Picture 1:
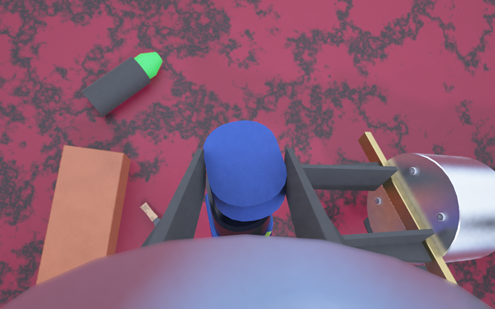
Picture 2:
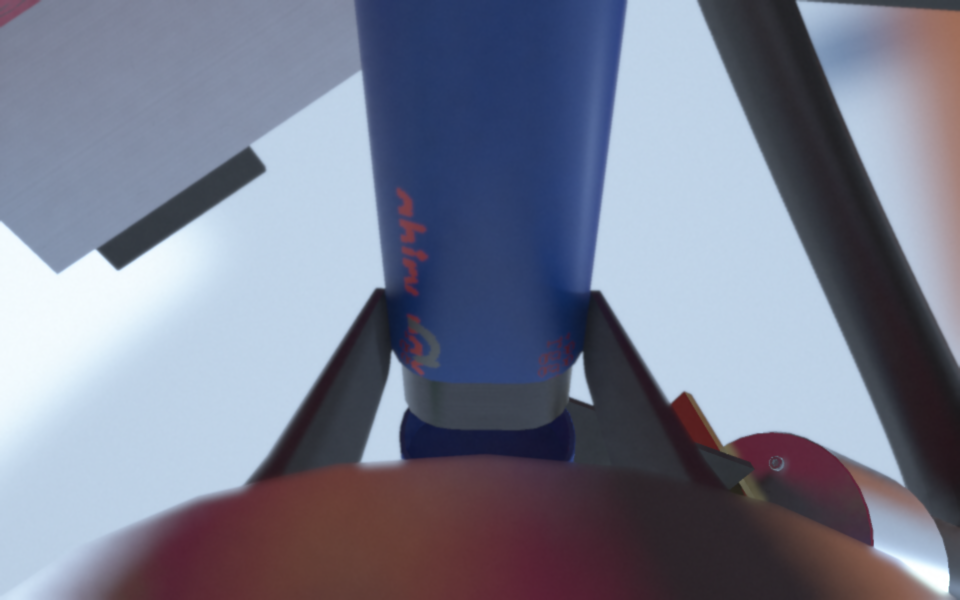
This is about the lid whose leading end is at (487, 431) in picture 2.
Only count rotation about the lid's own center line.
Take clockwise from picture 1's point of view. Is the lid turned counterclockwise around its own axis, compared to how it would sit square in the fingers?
Yes
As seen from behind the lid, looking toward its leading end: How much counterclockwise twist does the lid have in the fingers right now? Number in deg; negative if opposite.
12
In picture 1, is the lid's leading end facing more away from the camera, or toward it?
Away
